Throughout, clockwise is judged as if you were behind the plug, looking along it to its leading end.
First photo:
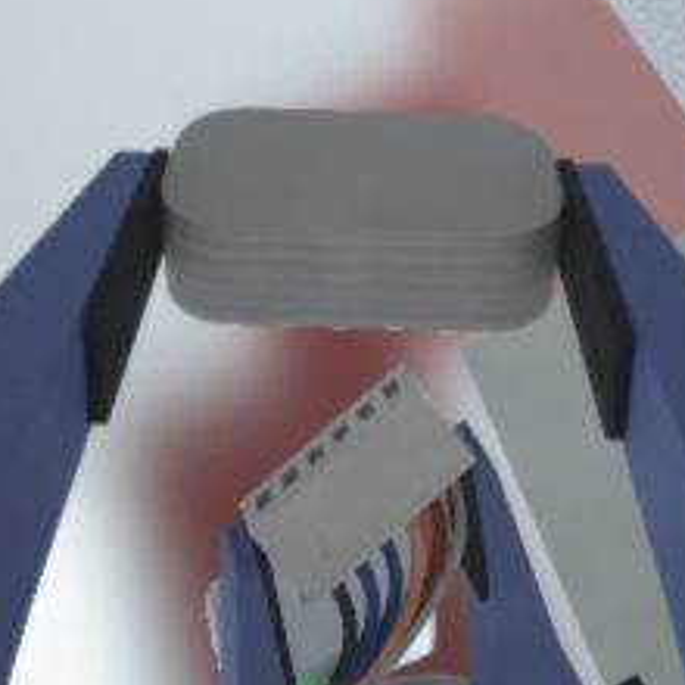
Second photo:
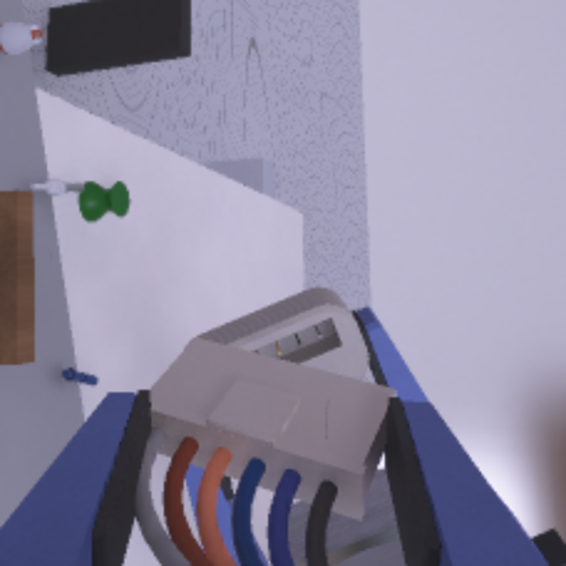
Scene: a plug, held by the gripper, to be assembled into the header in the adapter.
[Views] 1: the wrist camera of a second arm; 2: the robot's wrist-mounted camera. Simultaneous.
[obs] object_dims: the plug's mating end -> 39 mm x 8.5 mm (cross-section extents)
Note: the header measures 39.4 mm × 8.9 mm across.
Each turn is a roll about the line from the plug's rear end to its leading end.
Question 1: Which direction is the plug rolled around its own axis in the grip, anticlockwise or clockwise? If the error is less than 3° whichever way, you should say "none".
none
